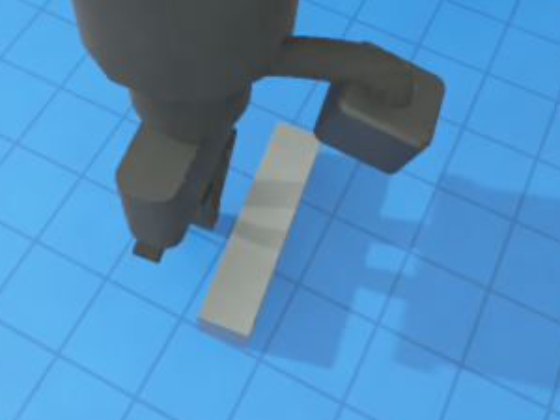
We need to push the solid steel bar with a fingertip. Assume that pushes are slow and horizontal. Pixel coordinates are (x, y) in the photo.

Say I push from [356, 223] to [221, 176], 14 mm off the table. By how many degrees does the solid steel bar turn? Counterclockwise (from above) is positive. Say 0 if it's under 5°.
47
